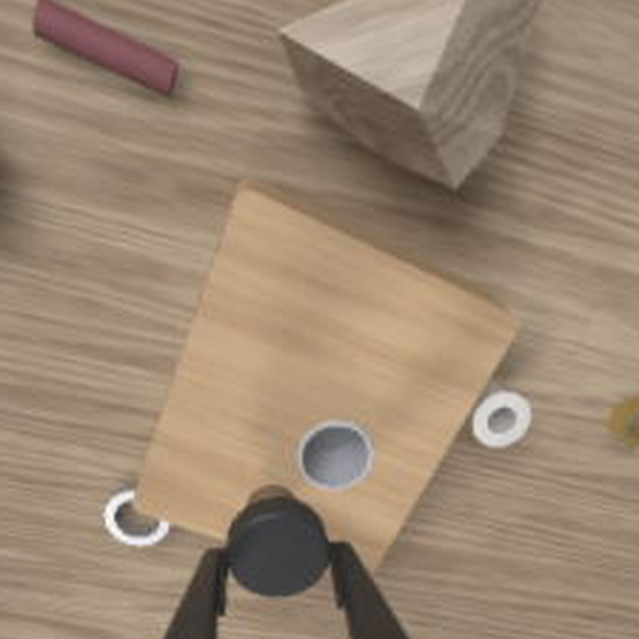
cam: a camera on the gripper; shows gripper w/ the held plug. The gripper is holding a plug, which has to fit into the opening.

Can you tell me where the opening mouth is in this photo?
x=335, y=457
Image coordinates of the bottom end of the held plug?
x=271, y=508
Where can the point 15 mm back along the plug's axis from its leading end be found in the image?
x=275, y=534
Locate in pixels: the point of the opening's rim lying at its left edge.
x=302, y=462
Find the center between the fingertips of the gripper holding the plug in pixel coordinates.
x=278, y=550
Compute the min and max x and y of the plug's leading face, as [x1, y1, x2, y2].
[245, 485, 297, 530]
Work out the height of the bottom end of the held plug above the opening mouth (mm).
10
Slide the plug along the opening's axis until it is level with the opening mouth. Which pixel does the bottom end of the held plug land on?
x=271, y=492
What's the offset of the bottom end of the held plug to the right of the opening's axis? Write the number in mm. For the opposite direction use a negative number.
-22
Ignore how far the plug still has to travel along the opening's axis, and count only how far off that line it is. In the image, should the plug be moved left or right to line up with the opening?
Right
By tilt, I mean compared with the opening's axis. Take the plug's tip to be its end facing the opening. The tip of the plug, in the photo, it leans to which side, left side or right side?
left
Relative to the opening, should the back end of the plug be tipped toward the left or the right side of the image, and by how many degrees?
Toward the left side, 3 degrees
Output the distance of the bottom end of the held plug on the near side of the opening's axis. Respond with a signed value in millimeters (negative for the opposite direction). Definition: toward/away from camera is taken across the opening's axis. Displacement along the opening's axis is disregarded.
-9
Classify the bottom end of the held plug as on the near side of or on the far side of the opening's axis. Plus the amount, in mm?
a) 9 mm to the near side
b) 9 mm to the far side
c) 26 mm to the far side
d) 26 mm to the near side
b
